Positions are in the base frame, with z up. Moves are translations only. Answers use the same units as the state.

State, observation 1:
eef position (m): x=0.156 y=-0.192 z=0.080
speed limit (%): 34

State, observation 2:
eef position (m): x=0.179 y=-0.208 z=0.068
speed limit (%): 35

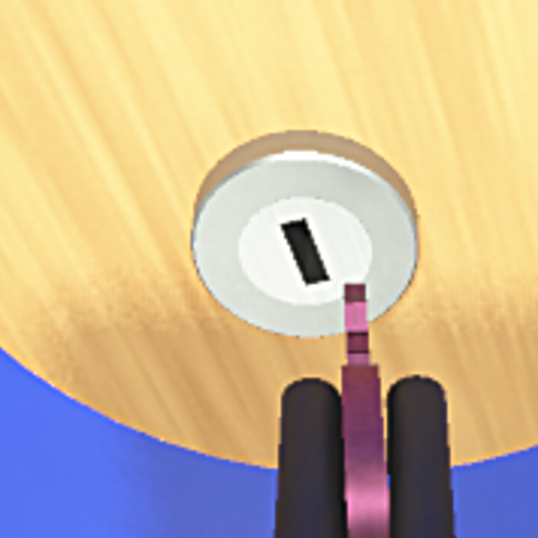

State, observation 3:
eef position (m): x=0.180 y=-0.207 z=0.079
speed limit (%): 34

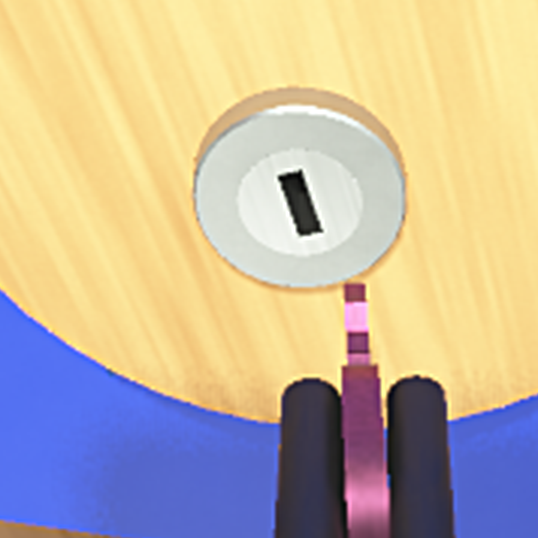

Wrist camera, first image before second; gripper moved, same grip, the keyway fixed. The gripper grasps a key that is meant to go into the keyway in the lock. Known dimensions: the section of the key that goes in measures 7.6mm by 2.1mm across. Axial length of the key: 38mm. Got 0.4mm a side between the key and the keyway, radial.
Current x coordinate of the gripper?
0.180
